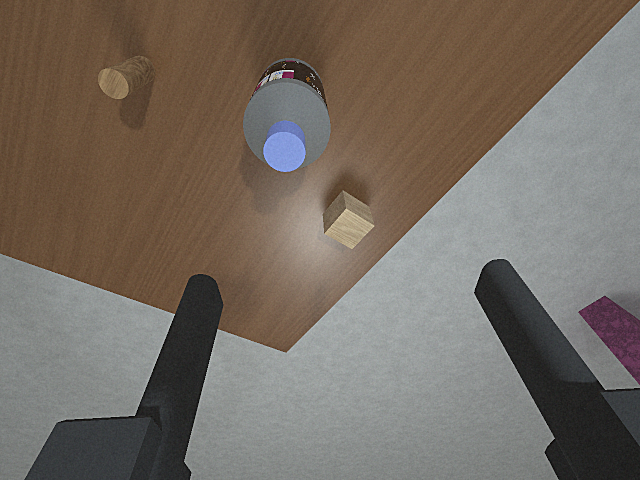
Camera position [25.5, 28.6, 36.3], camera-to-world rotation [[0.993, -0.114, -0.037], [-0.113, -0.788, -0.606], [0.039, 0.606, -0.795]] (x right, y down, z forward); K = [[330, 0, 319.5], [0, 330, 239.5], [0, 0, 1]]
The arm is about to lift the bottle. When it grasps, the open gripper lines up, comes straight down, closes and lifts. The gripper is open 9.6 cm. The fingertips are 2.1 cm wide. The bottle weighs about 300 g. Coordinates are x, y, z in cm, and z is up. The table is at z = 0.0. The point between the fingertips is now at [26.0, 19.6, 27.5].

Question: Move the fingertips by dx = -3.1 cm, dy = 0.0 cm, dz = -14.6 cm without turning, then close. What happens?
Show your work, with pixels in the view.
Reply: Open fingertips: [219, 149] and [351, 143]
Their height above the table: 12.9 cm
Way in: clear.
The fingers overlap it by 2.2 cm from their tips.
Width at the pads: 2.7 cm
Once gripped, the pads press on it head-on.
Weight: about 300 g
Center of mass: [289, 112], 0.5 cm horizontally from the middle of where it's gripped
The pads can hold that.
Answer: It's held firmly, and lifts cleanly.
